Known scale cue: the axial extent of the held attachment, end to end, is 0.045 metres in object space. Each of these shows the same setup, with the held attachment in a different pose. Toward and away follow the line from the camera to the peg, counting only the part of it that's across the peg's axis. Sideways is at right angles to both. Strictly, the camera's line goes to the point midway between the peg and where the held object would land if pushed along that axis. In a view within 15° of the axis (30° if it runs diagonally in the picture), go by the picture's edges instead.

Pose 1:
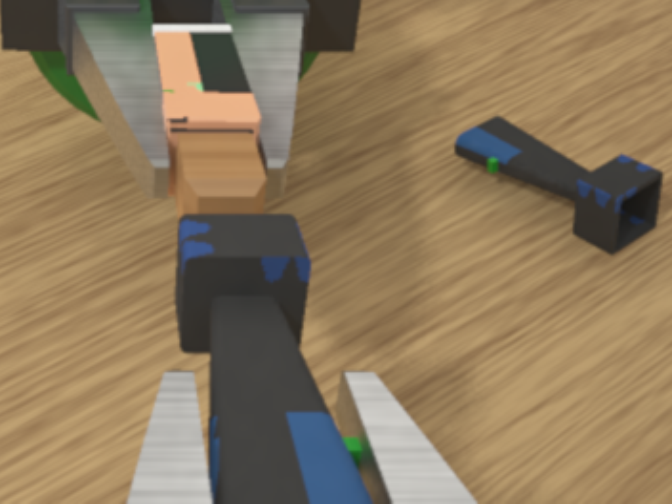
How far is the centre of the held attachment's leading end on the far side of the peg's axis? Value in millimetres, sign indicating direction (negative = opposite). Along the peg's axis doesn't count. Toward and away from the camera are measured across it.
0.0
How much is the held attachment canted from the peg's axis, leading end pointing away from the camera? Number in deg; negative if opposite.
0.0
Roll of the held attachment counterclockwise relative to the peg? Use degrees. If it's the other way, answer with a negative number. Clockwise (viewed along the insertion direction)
0.0
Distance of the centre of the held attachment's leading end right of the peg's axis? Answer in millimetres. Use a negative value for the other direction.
0.0
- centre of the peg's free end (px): (224, 219)
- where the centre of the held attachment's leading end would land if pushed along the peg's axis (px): (224, 219)
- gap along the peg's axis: 9.8 mm

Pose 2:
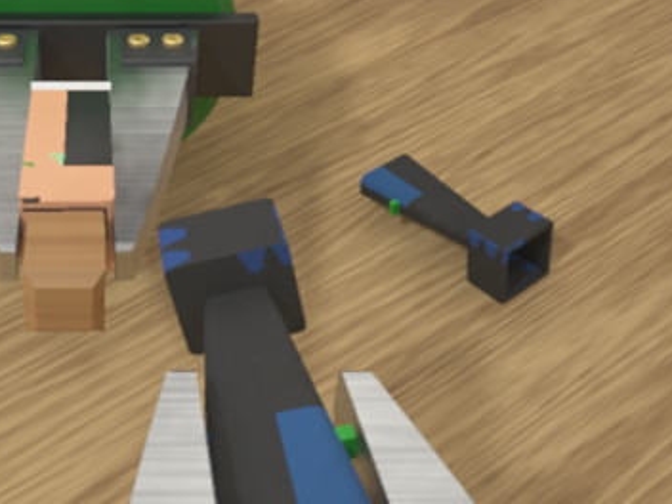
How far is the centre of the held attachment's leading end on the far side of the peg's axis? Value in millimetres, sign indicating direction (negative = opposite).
-11.1
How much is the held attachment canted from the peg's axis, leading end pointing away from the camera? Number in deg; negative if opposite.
-2.1
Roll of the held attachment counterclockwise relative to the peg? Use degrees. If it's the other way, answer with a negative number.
15.9
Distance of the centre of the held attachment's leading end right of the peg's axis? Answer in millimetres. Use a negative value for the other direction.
25.1
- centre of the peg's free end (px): (64, 310)
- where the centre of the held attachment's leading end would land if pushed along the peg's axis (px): (223, 241)
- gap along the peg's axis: 2.3 mm

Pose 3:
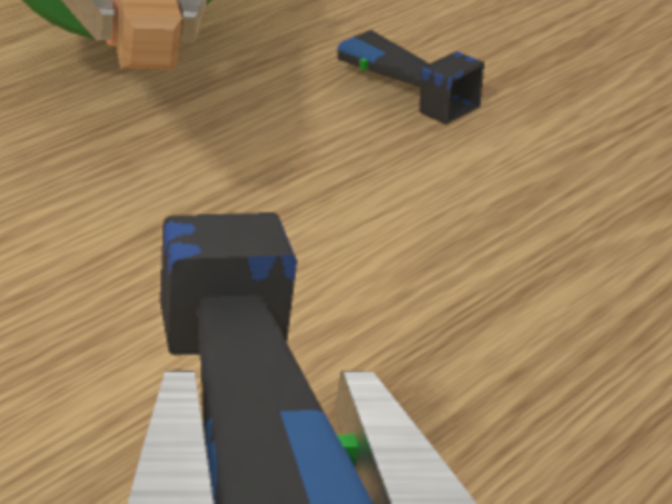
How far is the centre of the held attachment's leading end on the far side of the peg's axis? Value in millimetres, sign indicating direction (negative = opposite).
2.6
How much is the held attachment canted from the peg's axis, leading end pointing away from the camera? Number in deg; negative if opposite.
0.0
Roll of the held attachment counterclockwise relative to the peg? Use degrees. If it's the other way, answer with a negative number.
3.2
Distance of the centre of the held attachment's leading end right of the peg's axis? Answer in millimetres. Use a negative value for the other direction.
1.4
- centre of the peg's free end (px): (151, 46)
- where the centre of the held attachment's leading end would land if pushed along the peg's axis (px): (160, 55)
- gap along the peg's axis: 69.9 mm

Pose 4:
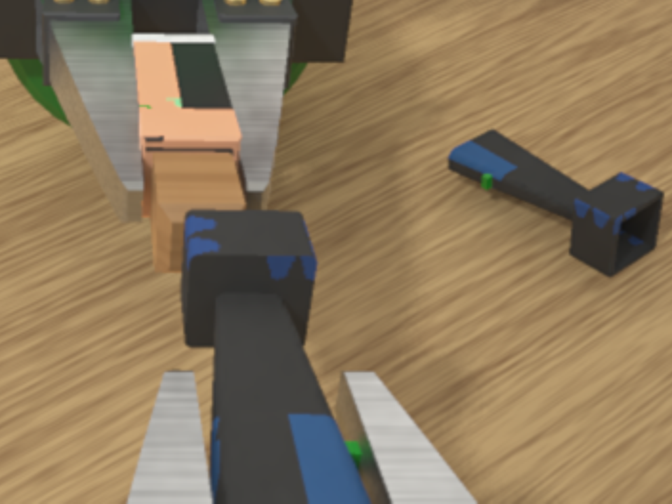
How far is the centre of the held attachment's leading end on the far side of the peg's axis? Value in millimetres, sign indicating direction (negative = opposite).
1.6
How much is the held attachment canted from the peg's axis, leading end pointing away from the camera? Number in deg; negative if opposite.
-1.7
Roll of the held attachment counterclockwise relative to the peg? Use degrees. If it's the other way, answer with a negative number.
0.5
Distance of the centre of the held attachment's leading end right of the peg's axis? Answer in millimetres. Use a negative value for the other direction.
5.5
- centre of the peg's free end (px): (200, 247)
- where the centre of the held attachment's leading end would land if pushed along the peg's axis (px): (238, 249)
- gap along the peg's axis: 1.3 mm

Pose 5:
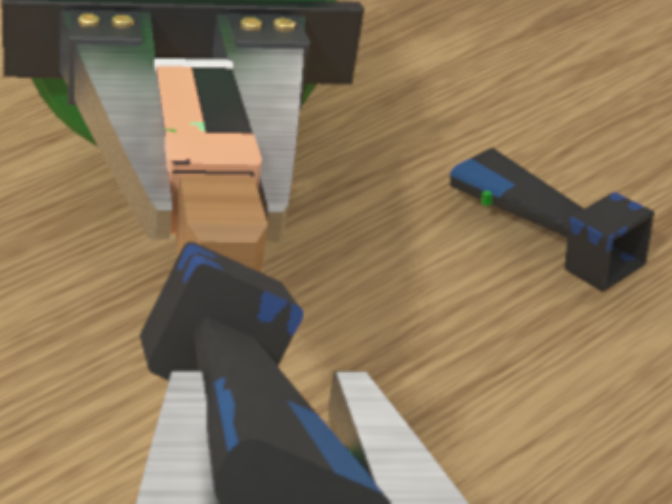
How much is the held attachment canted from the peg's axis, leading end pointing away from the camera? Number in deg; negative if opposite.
18.4
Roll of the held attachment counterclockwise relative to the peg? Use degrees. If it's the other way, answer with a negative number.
-25.2
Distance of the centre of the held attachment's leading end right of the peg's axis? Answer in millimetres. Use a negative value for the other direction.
-3.5
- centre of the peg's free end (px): (225, 264)
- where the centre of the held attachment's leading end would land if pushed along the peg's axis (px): (204, 266)
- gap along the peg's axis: 10.3 mm

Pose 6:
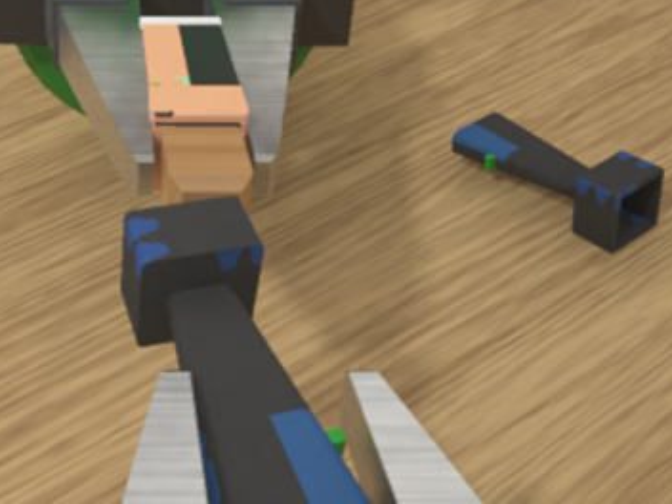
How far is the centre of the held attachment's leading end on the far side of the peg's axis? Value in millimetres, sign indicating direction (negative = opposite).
-1.1
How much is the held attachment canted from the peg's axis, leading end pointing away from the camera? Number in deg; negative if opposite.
-10.3
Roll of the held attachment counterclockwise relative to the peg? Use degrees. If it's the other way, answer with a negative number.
0.0
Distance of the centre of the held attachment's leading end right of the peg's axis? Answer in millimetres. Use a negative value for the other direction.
-5.4
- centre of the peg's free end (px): (210, 216)
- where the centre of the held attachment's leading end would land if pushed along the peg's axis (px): (174, 215)
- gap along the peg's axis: 6.9 mm

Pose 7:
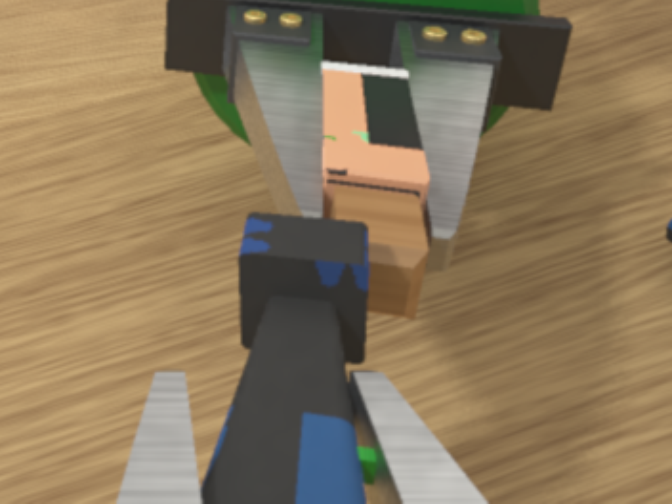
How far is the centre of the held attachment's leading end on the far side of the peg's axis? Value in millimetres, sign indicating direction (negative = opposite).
-4.6
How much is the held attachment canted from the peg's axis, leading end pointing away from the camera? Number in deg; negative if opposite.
-0.1
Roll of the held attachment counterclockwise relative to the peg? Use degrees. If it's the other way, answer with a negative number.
5.4
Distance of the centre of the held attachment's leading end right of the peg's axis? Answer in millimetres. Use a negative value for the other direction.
-9.9
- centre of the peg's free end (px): (376, 287)
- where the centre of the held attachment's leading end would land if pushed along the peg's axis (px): (306, 259)
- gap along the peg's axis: 0.9 mm

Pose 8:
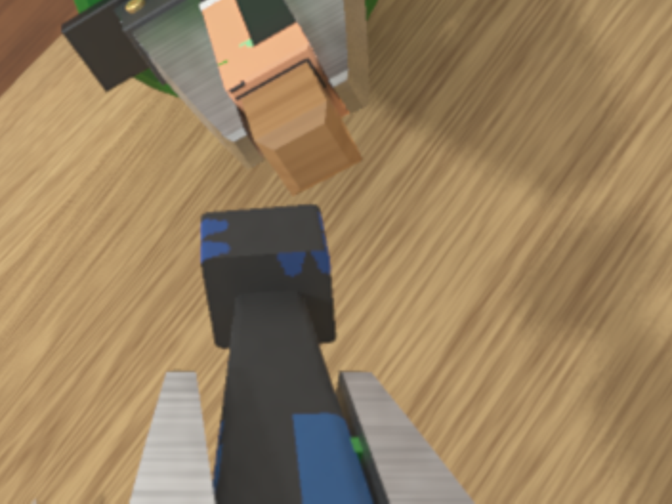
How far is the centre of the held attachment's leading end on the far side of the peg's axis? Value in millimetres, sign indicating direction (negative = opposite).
4.1
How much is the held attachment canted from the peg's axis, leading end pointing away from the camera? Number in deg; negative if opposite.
-1.3
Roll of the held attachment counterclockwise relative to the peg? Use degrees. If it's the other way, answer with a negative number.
-23.0
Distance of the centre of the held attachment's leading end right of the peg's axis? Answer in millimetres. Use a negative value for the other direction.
-11.5
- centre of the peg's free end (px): (312, 157)
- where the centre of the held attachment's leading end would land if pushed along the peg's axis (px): (250, 198)
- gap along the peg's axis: 13.4 mm
